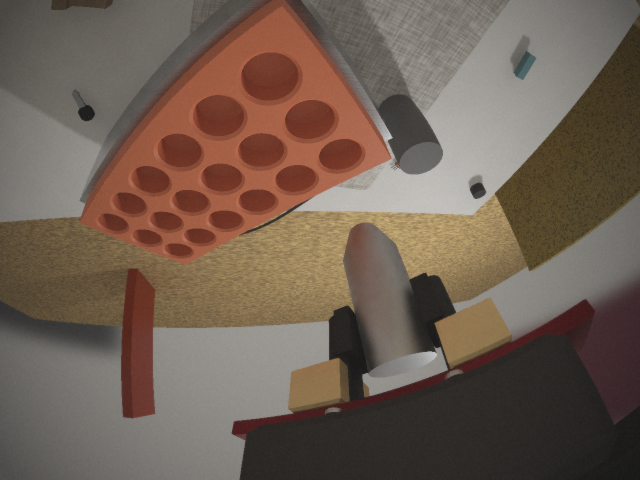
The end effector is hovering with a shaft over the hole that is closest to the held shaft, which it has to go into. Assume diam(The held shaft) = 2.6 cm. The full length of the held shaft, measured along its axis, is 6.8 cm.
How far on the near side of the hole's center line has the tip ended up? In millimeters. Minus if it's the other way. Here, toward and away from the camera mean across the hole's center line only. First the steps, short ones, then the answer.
Tip at (362, 232), hole at (341, 157)
Gap along the axis ≈ 64.0 mm
Pushed straight in, it lands at (339, 144)
Its miss has a component of 12.5 px to the near side
Scale that way ≈ 1.09 px/mm
Offset = 12.5 / 1.09 = 11.5 mm
Answer: +11.5
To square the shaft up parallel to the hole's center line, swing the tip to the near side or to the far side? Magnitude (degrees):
Near side, 14 degrees
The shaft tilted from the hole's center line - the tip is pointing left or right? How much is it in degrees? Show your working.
Tip at (362, 232)
50 mm back along its center line: (391, 323)
If it were straight, that would be at (385, 332)
The difference has a component of 7.0 px right
At about 2.42 px/mm, that's 7.0 / 2.42 = 2.9 mm
Its tail end leans asin(2.9 / 50) = 3° that way, so its tip points left
Answer: Left, 3 degrees
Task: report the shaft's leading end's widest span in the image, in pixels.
29 px
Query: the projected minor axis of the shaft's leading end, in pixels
19 px
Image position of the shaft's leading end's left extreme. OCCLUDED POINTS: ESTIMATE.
(349, 236)
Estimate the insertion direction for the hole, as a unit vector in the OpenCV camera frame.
[-0.14, -0.87, 0.47]
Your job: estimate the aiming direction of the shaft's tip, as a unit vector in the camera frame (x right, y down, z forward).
[-0.13, -0.73, 0.67]
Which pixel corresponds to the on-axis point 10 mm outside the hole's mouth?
(344, 168)
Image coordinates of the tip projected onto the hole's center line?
(362, 243)
